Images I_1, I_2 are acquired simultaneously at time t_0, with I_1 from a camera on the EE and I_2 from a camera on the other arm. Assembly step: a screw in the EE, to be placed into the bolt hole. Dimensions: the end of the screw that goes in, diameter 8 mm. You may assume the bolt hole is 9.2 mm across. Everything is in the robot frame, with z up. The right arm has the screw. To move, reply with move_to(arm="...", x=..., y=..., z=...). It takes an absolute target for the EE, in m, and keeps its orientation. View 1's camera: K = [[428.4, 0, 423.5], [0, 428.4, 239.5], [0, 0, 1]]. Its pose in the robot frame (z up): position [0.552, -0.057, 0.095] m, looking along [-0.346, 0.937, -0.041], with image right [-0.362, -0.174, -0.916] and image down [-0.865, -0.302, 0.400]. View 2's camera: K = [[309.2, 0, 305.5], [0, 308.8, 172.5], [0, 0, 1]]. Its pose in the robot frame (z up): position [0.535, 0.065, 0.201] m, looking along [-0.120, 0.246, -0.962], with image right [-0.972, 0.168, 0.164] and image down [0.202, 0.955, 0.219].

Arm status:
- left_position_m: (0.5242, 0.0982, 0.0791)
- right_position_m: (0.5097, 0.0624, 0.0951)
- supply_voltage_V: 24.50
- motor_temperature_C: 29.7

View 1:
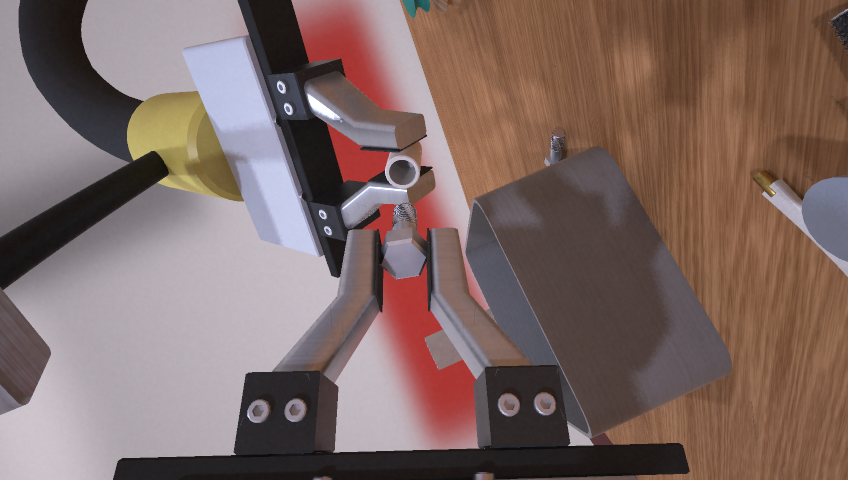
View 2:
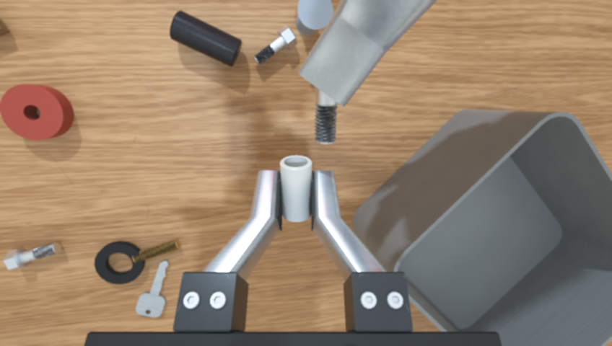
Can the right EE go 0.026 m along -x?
move_to(arm="right", x=0.4837, y=0.0624, z=0.0951)
